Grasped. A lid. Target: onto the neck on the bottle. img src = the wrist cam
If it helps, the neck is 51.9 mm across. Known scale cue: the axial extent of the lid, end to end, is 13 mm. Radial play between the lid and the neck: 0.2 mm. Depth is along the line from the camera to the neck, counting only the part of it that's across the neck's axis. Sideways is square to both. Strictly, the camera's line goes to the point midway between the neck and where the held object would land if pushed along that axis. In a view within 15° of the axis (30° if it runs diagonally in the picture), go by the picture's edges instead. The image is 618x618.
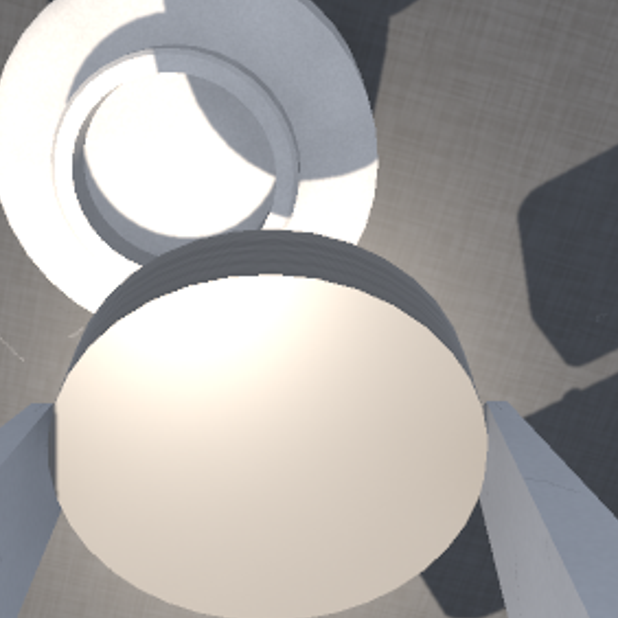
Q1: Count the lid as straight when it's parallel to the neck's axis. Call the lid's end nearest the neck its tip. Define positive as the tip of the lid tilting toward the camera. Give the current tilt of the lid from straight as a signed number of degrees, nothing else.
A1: 7.6

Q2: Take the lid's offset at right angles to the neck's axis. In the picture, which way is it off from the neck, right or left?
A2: right

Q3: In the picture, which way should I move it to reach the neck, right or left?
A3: left

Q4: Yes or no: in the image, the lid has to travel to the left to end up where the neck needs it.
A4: Yes

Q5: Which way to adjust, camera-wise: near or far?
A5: Near.

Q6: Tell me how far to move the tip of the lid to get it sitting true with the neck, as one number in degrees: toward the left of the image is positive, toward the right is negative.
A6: -5.6°
